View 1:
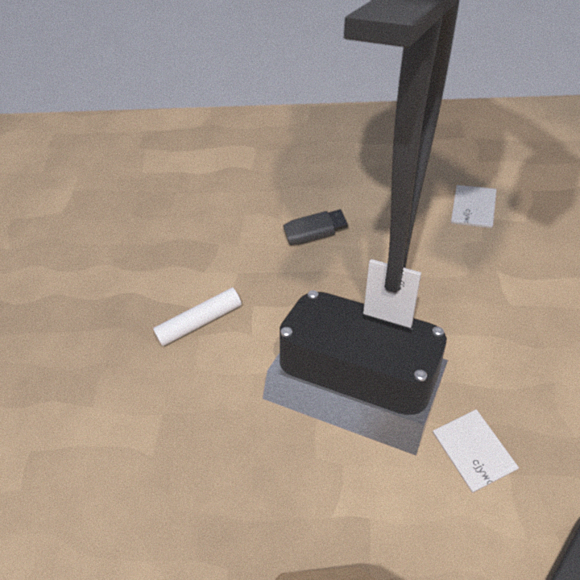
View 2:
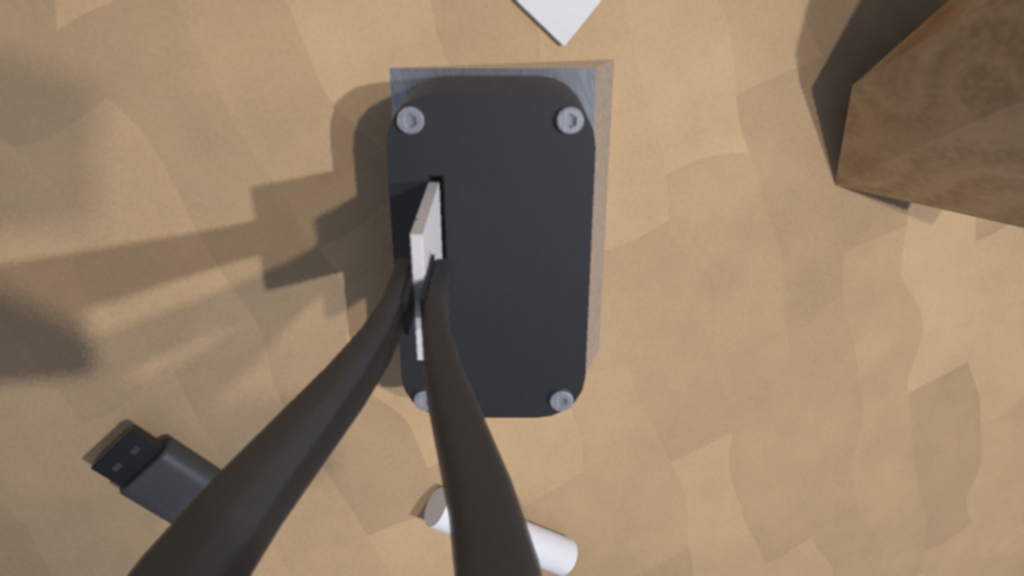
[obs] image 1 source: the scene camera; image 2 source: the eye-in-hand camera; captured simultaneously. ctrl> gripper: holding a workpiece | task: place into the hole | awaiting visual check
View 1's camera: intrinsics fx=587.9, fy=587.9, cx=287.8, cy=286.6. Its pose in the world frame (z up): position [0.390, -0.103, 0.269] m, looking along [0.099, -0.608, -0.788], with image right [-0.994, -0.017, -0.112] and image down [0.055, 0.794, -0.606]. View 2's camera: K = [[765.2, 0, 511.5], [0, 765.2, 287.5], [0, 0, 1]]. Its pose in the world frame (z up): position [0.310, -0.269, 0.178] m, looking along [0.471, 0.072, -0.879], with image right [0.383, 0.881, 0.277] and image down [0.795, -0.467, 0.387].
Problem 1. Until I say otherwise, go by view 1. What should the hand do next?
It's lined up and straight, so push it straight in.
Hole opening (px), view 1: (386, 323)
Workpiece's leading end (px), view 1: (387, 319)
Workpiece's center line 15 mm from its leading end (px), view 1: (390, 295)
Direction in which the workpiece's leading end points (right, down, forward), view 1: [-0.01, 0.79, 0.61]
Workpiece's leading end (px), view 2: (436, 237)
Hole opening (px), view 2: (437, 233)
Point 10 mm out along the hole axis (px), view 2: (432, 249)
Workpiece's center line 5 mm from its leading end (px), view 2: (434, 245)
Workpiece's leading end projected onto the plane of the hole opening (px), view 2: (437, 233)
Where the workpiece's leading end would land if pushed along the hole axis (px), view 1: (386, 323)
